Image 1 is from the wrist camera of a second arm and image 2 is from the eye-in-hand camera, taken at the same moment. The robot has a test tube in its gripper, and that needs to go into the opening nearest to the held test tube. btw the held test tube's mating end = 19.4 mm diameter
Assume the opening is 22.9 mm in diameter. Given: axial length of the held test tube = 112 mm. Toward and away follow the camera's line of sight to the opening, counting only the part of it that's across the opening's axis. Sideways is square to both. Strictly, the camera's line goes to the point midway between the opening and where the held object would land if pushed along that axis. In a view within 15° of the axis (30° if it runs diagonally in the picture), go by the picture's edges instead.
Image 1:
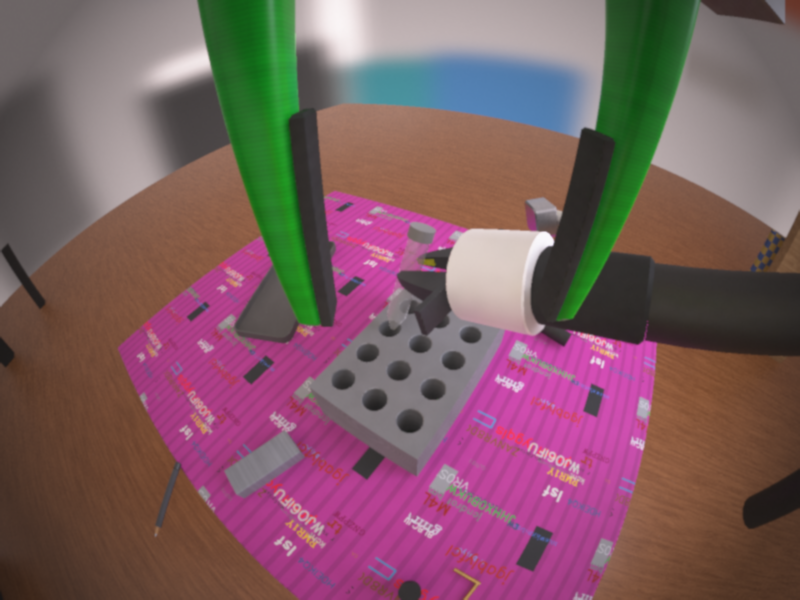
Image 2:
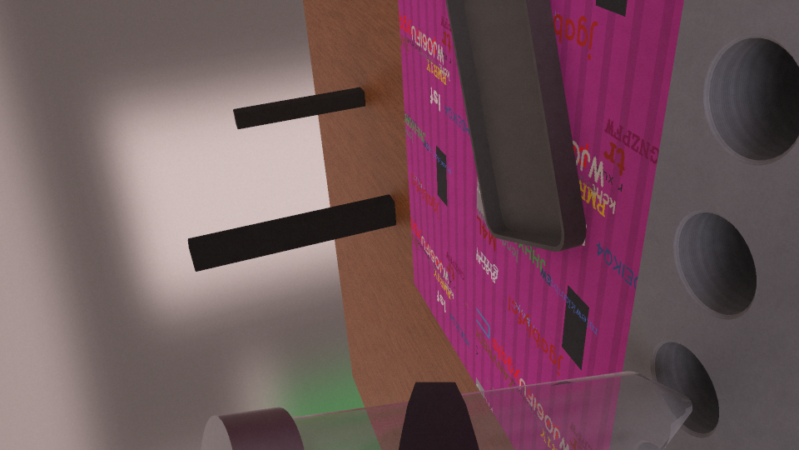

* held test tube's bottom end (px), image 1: (392, 328)
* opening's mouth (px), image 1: (389, 328)
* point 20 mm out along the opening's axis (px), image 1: (388, 315)
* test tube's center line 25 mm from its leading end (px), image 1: (398, 308)
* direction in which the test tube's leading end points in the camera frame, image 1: [-0.25, 0.82, 0.52]
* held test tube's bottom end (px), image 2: (683, 405)
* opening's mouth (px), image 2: (682, 388)
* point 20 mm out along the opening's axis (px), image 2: (613, 411)
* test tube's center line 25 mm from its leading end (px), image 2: (611, 418)
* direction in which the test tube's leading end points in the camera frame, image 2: [0.86, 0.02, 0.51]
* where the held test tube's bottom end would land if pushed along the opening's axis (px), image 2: (693, 401)
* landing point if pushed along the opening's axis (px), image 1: (392, 330)
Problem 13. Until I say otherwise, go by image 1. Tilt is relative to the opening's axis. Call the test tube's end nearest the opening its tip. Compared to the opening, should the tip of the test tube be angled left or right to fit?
Right.
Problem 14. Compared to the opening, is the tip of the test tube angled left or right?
Left.
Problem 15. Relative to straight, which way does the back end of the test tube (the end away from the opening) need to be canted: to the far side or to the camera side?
Camera side
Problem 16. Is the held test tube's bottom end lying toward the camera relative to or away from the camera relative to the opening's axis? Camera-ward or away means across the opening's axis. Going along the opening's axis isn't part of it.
toward
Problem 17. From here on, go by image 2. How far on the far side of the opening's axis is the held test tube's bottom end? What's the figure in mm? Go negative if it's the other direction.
-1.9
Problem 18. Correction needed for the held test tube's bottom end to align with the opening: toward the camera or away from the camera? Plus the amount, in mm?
1.9 mm away
